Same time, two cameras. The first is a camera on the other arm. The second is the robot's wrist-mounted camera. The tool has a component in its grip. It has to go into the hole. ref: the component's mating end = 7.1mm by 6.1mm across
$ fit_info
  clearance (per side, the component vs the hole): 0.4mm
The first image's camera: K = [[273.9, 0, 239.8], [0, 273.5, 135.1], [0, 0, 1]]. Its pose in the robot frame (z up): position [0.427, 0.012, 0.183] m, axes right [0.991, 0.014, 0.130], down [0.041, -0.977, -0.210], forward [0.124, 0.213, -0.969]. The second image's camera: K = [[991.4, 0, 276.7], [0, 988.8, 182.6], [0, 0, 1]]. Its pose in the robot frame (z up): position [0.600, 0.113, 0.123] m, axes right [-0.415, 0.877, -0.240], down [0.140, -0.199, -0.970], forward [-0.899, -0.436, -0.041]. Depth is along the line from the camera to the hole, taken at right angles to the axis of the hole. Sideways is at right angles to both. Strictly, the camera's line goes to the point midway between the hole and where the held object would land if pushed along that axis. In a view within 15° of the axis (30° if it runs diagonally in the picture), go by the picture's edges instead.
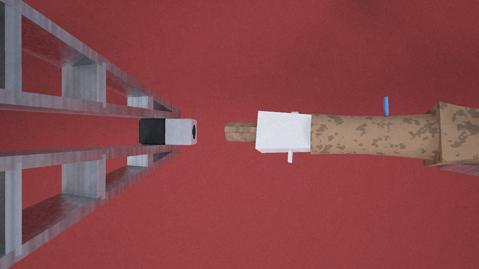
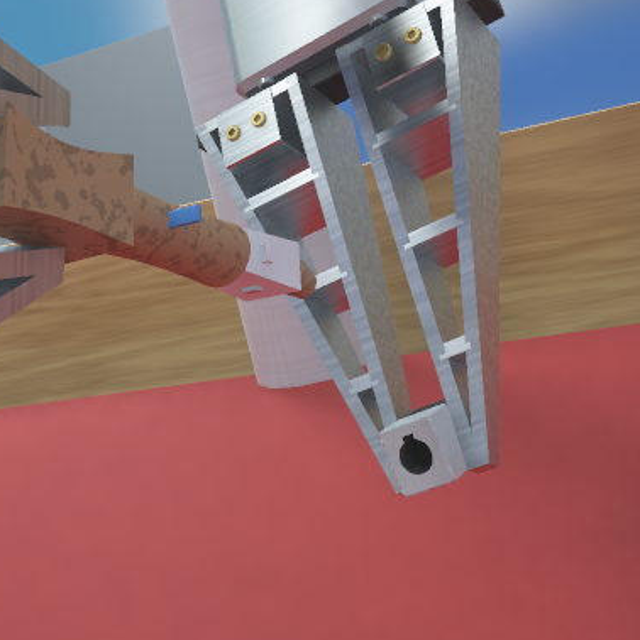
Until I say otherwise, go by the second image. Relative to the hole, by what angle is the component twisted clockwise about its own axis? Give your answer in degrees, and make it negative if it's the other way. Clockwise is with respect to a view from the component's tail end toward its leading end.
12.0
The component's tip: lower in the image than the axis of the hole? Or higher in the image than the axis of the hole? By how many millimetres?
Higher, 38.5 mm
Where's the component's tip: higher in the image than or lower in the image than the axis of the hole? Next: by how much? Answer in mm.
Higher, 38.5 mm
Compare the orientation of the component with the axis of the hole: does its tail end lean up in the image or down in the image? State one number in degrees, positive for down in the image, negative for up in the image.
-16.6
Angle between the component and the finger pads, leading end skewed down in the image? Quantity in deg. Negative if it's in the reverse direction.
13.3
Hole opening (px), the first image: [194, 131]
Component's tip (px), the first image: [228, 131]
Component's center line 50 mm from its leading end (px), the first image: [401, 135]
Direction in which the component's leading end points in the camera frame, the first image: [-0.95, -0.03, 0.31]
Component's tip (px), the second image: [303, 282]
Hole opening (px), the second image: [415, 456]
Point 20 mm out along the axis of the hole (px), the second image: [379, 483]
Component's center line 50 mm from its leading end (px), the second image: [125, 222]
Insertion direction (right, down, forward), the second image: [0.45, 0.01, 0.89]
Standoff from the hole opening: 18.6 mm
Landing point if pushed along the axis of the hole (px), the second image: [341, 275]
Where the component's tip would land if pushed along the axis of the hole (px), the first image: [171, 131]
